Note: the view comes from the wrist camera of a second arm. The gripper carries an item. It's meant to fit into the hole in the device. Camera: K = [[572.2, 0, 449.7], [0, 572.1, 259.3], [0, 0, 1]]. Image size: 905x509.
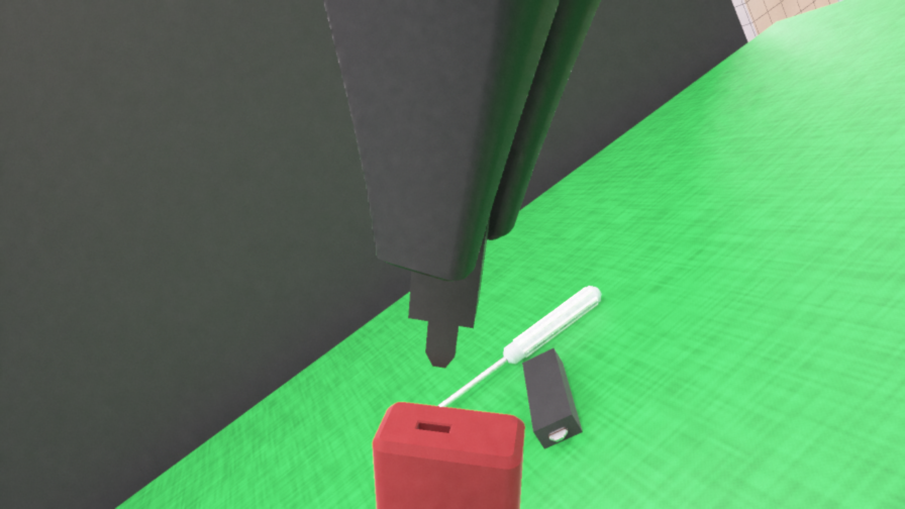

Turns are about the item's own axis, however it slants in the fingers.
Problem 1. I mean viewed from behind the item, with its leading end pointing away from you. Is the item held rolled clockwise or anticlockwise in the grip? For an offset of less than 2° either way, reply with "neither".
anticlockwise
